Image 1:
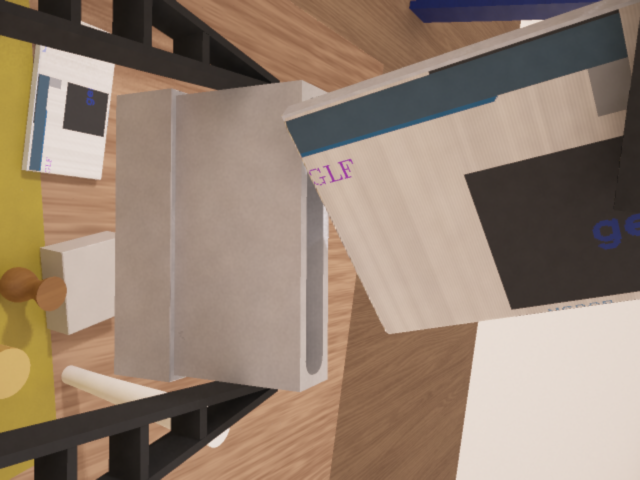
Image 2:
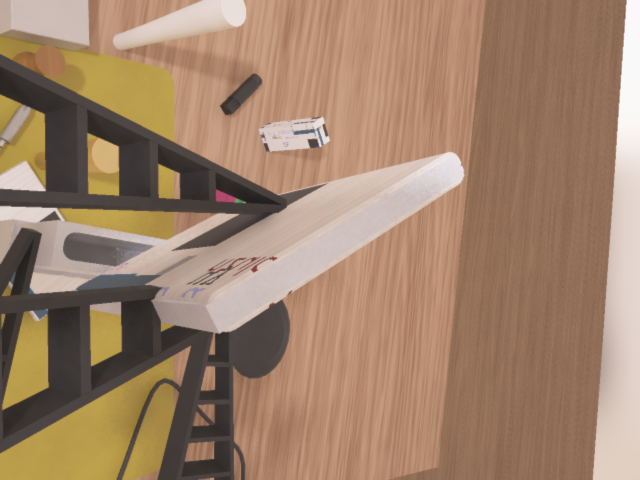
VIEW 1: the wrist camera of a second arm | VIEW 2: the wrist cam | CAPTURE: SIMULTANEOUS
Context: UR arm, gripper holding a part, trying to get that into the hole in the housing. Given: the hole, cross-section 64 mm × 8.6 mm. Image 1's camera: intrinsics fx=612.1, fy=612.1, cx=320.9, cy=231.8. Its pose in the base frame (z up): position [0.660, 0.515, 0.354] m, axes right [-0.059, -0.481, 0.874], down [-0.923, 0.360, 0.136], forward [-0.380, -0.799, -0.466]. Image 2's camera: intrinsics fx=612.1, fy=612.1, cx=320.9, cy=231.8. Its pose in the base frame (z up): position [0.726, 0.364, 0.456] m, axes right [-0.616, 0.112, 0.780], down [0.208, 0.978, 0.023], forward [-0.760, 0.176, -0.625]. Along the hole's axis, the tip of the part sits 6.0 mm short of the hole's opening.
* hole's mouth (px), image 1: (315, 235)
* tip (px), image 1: (342, 231)
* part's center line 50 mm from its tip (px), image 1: (571, 179)
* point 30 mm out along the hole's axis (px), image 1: (442, 236)
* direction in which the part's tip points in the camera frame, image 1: [-0.88, 0.20, 0.43]
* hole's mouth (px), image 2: (159, 259)
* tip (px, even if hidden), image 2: (166, 252)
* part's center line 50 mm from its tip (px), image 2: (228, 245)
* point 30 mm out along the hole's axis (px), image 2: (209, 260)
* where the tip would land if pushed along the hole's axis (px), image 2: (156, 252)
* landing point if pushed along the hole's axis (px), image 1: (319, 230)
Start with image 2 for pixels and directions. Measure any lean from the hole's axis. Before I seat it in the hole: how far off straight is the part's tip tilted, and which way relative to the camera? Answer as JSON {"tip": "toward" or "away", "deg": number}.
{"tip": "away", "deg": 12}
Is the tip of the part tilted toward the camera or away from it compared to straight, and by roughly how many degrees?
Away from the camera, 12°
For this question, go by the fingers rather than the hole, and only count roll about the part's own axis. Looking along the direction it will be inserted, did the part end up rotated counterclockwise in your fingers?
Yes
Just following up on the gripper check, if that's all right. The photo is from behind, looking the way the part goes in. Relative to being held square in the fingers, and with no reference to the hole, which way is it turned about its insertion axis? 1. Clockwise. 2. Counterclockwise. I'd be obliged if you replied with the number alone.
2
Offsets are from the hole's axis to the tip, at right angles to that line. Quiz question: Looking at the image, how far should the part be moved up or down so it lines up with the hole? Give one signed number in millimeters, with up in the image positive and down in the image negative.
-2.4 mm
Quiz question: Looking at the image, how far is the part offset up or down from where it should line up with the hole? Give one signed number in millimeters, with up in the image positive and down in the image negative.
+2.4 mm
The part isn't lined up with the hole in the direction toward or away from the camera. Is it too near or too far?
Too near
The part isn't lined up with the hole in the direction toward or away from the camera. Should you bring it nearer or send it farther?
Farther
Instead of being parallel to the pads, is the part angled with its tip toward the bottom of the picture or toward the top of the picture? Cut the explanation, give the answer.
down
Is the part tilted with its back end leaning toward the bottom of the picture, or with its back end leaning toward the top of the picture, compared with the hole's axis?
up
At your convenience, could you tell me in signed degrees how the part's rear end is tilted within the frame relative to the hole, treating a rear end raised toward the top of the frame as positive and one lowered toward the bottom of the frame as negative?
+2°
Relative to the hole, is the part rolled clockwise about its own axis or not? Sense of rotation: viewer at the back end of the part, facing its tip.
no
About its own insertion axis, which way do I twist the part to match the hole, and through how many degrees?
Clockwise, through 36 degrees.
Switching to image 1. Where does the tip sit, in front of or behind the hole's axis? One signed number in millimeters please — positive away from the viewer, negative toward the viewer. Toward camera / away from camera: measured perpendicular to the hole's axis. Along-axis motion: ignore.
2.3
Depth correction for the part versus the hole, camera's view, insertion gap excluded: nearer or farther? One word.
nearer
